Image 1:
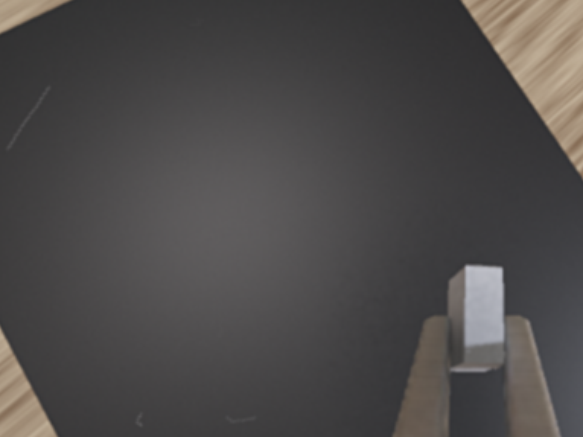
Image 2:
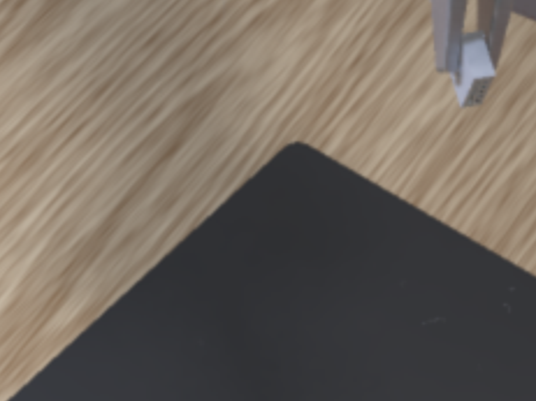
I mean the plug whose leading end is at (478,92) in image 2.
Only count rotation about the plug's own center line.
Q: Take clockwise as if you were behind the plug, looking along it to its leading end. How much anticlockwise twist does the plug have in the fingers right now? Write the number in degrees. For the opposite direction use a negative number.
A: -14.2
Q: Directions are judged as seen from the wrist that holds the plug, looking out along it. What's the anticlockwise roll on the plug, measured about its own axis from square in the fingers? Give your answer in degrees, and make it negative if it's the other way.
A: -14.2
